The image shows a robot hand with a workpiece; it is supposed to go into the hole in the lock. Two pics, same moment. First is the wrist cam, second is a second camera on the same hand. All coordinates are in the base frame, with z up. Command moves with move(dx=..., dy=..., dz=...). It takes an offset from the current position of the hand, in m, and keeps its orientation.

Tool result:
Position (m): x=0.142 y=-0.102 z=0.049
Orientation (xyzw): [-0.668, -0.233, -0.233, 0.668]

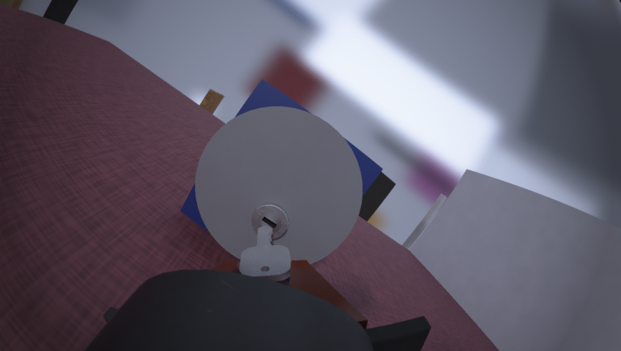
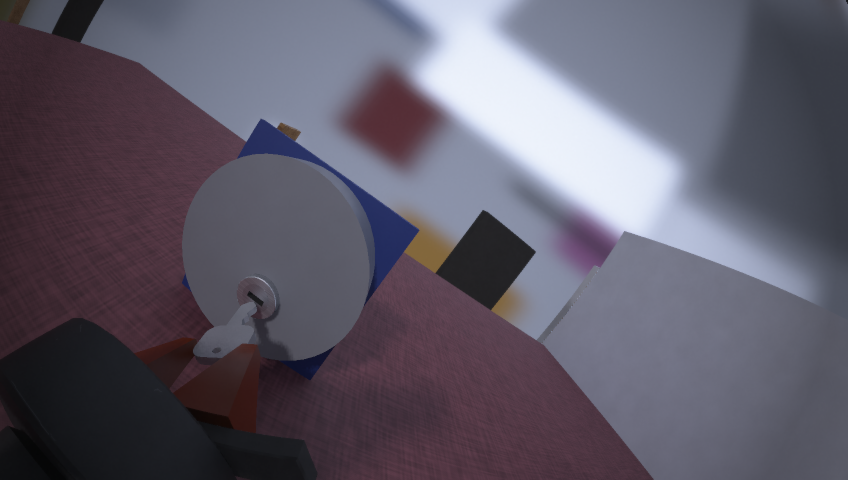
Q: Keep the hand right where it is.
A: move(dx=0.000, dy=0.000, dz=0.000)
